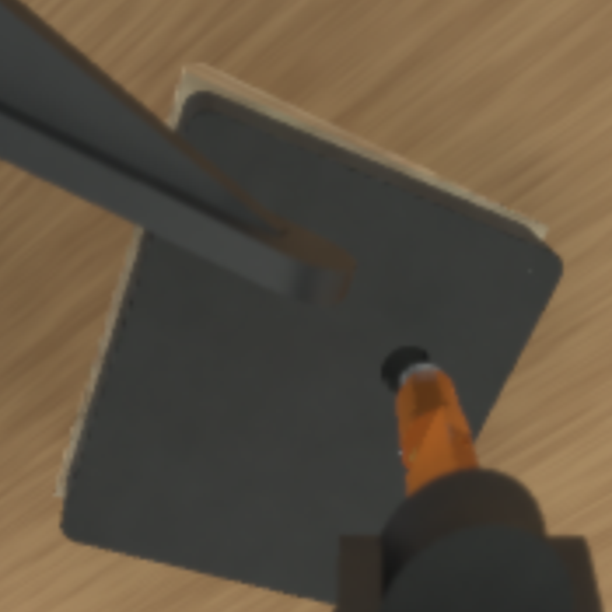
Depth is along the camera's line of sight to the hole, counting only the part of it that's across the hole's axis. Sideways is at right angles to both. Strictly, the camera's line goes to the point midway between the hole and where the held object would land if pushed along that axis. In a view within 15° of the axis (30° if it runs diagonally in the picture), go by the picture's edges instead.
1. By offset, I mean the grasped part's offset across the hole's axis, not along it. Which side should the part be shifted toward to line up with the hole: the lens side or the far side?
the far side
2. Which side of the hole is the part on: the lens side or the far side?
the lens side
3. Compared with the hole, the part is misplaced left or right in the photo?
Right
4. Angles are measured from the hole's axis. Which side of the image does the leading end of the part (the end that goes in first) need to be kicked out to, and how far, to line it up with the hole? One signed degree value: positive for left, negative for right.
5°
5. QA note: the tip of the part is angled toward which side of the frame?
Right
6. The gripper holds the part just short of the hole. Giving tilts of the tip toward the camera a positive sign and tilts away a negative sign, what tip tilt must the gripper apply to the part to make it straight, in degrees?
+12°
